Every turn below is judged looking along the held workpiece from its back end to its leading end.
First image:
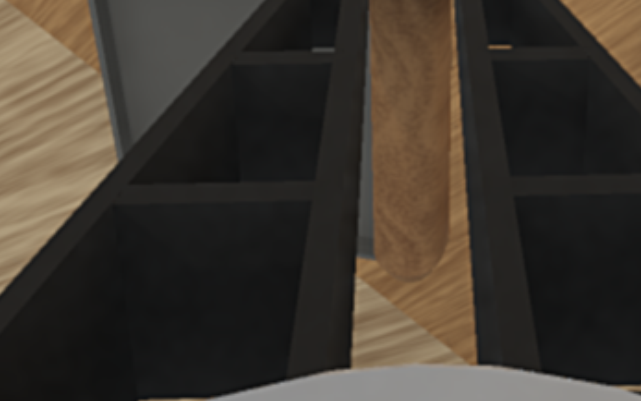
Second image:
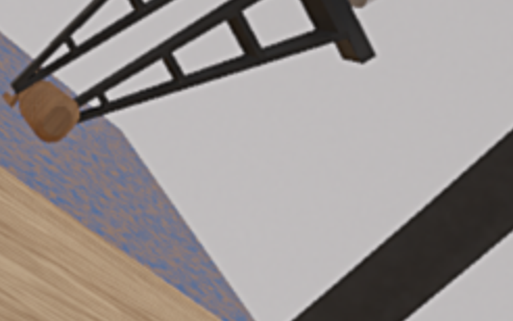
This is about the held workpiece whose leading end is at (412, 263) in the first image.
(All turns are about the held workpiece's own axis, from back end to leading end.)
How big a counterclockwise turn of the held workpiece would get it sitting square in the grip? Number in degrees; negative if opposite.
17
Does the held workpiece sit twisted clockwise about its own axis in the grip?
yes
